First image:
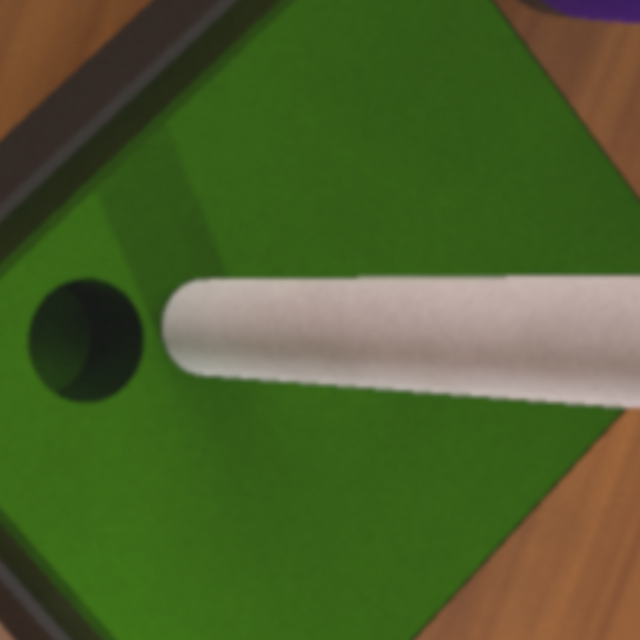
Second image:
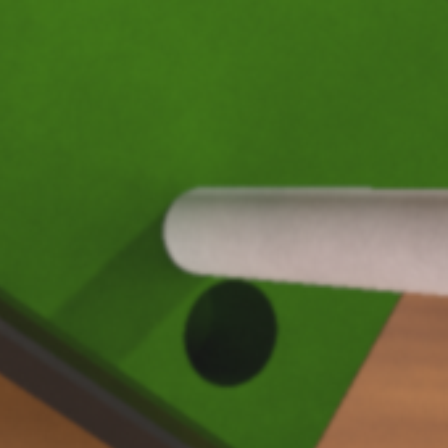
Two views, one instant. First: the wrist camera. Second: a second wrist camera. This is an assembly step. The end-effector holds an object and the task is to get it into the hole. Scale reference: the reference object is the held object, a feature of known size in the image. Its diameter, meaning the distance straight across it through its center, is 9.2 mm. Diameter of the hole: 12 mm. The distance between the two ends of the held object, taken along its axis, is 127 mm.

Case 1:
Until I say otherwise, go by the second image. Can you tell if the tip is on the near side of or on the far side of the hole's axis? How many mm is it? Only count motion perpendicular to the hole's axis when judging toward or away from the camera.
Near side, 6.7 mm
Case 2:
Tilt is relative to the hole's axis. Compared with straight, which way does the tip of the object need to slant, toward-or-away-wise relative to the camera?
Toward the camera
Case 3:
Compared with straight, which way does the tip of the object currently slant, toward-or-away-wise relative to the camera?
Away from the camera
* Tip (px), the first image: (204, 327)
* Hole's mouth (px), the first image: (86, 340)
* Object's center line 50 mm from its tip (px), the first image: (520, 337)
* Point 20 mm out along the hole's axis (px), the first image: (170, 346)
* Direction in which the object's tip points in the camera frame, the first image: [-0.42, -0.01, 0.91]
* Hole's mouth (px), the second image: (231, 333)
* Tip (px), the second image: (202, 230)
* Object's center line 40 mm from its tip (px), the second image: (421, 241)
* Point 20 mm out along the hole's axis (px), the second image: (334, 360)
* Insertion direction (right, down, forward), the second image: [-0.44, -0.08, 0.90]
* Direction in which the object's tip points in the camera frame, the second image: [-0.42, -0.01, 0.91]
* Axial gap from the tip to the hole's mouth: 0.5 mm
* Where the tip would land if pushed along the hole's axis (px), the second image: (200, 230)
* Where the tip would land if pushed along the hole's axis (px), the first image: (202, 327)
